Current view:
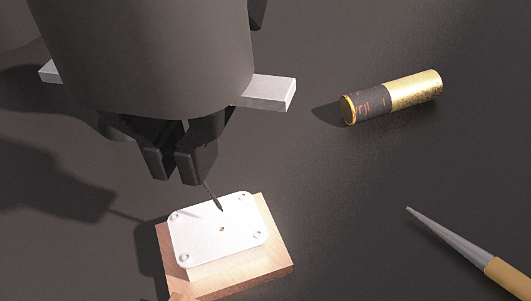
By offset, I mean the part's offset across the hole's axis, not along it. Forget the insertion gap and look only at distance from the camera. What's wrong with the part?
Too far from the camera.
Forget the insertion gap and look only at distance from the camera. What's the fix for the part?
Move it toward the camera.
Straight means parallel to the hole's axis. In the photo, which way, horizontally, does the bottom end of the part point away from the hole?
Right
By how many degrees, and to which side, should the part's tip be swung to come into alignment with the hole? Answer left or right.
17 degrees, left
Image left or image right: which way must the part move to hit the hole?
Image left
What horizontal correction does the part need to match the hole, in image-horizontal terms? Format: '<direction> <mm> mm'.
left 2.8 mm
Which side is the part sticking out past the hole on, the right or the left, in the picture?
right
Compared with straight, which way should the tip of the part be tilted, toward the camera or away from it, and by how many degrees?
Away from the camera, 18°
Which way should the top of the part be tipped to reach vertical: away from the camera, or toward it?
toward
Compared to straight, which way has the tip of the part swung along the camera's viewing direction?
Toward the camera
